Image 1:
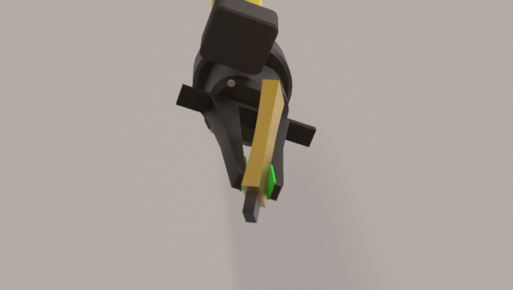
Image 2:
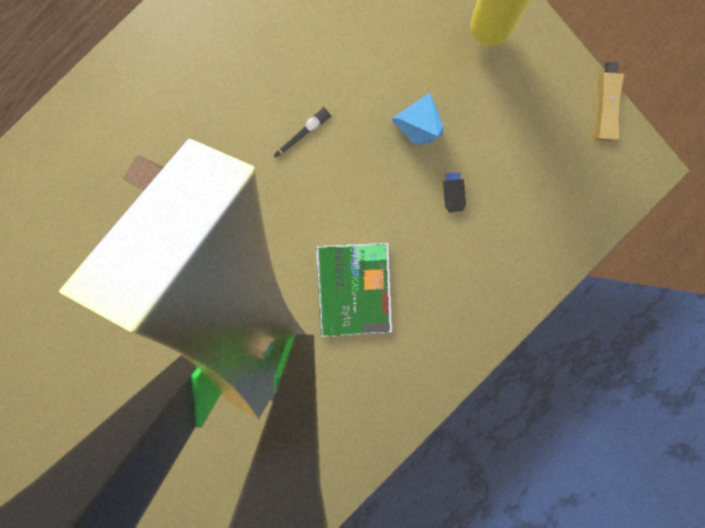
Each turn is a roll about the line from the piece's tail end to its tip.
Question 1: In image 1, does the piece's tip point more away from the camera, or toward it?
toward
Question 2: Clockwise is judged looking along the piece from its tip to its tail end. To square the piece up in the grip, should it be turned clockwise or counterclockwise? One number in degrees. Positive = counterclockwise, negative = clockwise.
-27
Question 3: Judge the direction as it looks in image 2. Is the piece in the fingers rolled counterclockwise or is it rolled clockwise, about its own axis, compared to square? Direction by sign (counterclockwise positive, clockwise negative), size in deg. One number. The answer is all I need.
-27
